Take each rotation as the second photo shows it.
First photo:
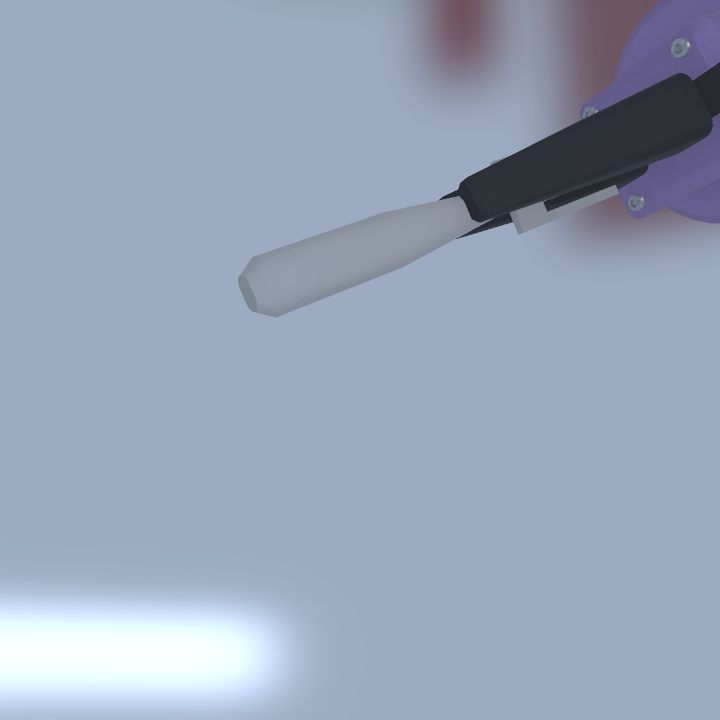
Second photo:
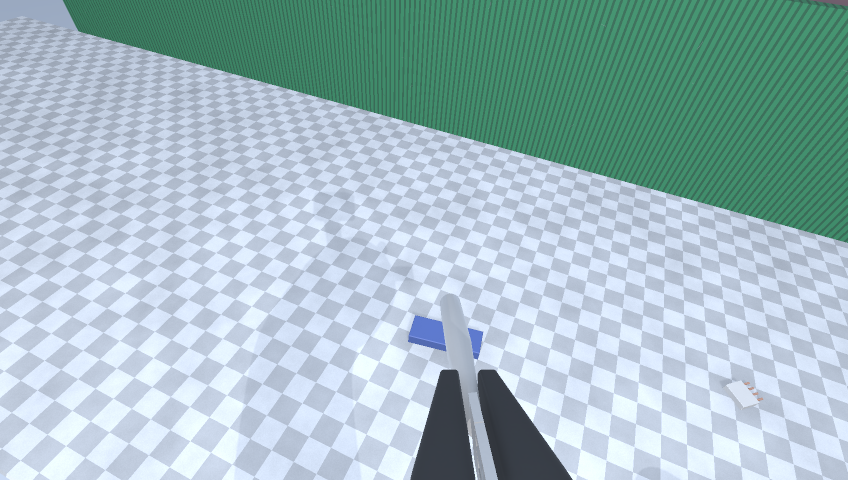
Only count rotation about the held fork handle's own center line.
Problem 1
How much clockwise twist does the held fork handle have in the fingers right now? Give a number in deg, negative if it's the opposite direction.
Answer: -6
